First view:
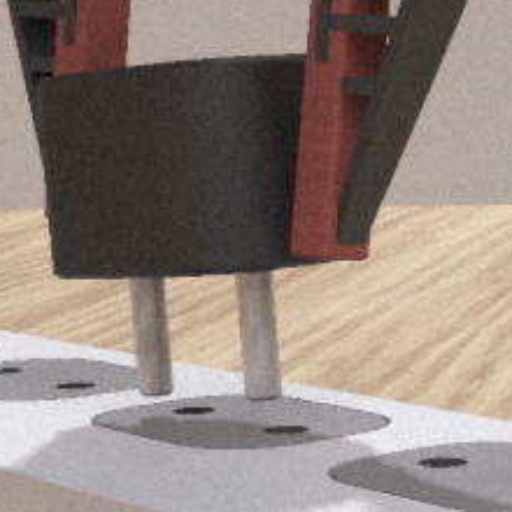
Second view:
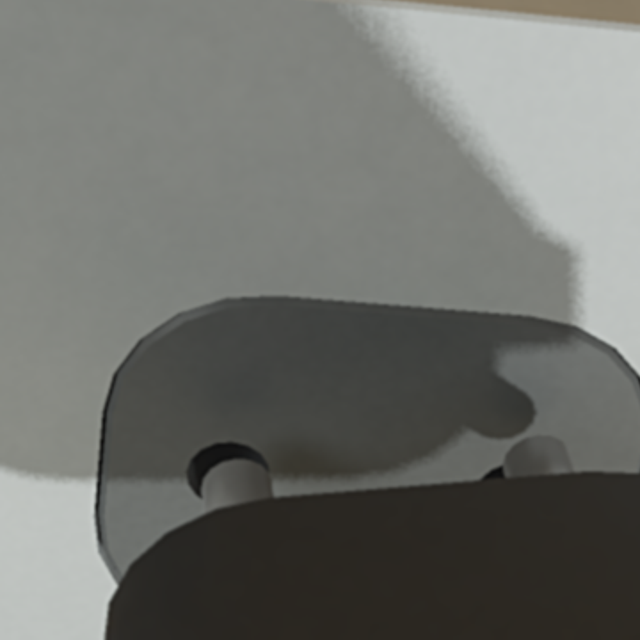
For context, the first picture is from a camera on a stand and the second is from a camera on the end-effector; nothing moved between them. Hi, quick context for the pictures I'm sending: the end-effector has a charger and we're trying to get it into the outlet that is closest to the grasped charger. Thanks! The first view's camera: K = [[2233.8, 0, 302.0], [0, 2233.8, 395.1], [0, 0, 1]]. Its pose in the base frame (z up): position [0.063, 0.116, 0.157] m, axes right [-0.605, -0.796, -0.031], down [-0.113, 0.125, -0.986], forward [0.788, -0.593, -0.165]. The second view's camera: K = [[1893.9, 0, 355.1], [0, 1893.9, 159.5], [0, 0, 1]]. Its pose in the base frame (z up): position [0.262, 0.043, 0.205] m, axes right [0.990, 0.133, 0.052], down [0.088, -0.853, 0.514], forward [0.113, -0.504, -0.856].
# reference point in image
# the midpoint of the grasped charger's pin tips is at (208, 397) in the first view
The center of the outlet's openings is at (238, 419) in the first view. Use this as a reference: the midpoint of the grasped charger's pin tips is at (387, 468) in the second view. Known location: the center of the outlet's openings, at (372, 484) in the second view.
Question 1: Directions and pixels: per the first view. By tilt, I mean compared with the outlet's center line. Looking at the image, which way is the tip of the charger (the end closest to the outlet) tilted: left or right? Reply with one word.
right

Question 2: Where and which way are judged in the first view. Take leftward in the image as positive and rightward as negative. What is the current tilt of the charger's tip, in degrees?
-2°

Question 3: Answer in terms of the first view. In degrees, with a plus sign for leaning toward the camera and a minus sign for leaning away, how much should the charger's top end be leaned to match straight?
+3°

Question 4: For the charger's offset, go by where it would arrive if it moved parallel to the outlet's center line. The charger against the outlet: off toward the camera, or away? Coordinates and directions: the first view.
toward the camera

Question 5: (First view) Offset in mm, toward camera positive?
2 mm

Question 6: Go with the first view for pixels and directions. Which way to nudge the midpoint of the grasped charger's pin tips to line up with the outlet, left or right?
right

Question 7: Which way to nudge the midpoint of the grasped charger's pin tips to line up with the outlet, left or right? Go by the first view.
right

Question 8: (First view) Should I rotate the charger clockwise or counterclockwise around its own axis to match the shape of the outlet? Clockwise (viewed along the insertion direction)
clockwise

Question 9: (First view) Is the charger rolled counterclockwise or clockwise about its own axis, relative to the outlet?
counterclockwise
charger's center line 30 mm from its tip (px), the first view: (188, 144)
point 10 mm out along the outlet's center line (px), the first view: (235, 337)
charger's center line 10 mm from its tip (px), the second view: (410, 580)
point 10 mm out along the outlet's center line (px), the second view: (382, 592)
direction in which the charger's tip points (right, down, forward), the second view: [-0.12, -0.52, 0.85]
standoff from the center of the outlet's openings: 3 mm
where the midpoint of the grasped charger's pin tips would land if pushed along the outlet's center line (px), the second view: (383, 435)
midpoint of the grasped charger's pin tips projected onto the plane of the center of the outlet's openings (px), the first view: (210, 424)
